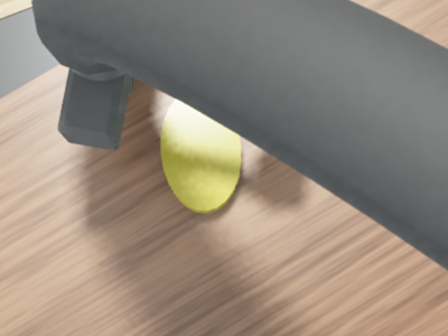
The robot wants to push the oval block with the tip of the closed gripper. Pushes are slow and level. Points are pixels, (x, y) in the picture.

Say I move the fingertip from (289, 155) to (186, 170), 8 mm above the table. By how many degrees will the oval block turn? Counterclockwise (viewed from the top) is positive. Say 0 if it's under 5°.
-35
